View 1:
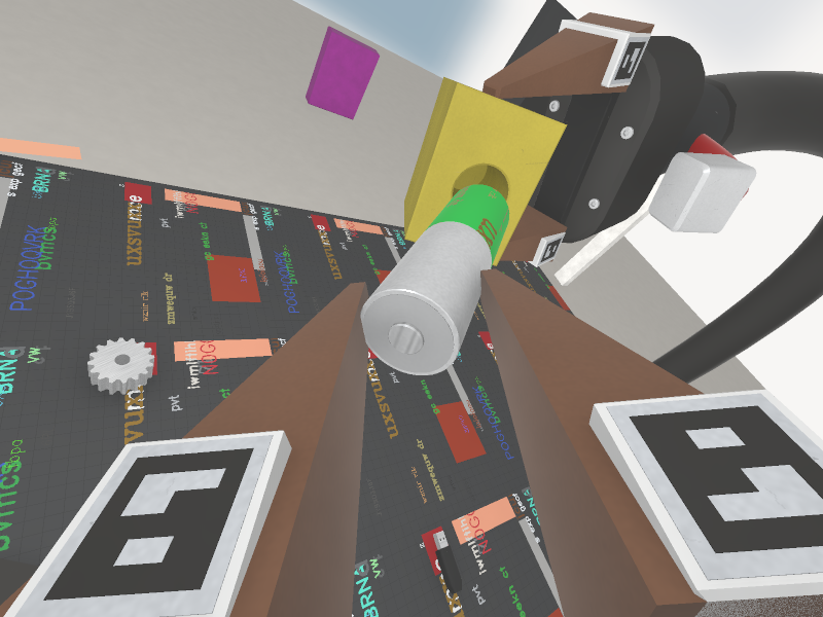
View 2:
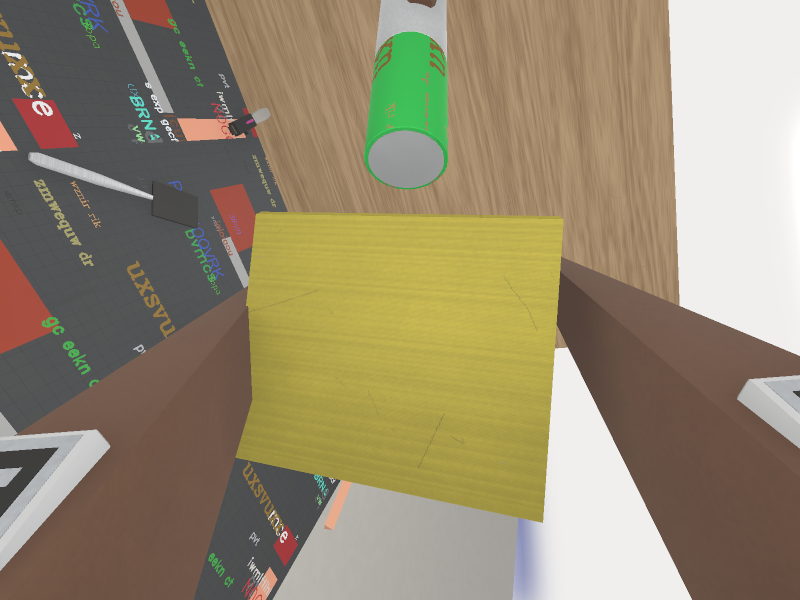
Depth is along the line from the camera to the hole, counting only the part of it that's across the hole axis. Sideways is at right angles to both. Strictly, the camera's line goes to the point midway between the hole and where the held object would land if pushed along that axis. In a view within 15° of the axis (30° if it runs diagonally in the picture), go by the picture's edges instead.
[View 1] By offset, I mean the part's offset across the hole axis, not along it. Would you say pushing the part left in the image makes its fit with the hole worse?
Yes
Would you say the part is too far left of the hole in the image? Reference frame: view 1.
Yes
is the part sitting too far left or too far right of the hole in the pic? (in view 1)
too far left
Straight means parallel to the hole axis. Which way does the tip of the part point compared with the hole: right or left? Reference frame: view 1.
Right
